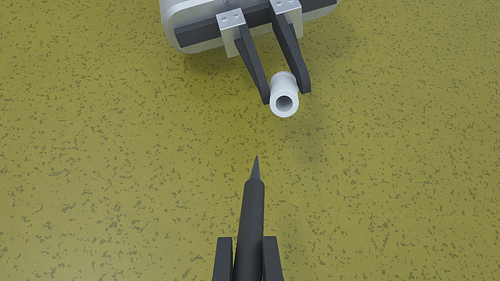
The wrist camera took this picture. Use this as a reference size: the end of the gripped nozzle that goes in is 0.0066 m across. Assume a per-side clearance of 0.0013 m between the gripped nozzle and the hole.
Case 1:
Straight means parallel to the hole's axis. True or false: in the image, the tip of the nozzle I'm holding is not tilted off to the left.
False
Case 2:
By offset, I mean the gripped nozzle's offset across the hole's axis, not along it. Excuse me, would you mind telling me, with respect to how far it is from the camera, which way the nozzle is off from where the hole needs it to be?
Too far from the camera
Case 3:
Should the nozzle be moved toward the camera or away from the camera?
toward the camera
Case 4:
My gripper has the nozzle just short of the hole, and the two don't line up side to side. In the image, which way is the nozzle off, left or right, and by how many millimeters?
Left, 12.4 mm
